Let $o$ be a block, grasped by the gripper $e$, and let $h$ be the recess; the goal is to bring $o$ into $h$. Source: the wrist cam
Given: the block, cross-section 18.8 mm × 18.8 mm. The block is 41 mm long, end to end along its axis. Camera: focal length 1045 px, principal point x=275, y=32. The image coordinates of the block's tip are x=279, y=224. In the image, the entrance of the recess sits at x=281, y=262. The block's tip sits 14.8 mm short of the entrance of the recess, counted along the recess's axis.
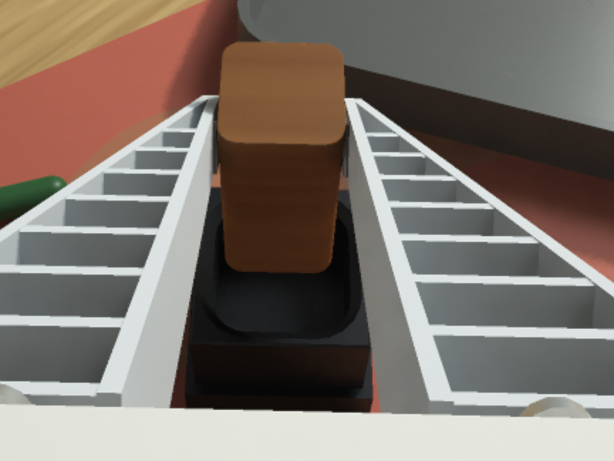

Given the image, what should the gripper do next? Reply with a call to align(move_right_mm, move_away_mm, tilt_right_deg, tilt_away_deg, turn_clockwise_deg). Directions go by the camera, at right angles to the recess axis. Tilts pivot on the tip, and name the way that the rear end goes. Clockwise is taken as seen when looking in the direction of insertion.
align(0.6, 0.0, 0, 0, 0)
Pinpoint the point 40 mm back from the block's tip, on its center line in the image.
x=281, y=95
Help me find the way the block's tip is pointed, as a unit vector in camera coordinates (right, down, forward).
[-0.01, 0.63, 0.78]
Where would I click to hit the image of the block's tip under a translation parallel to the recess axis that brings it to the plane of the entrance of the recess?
x=278, y=262
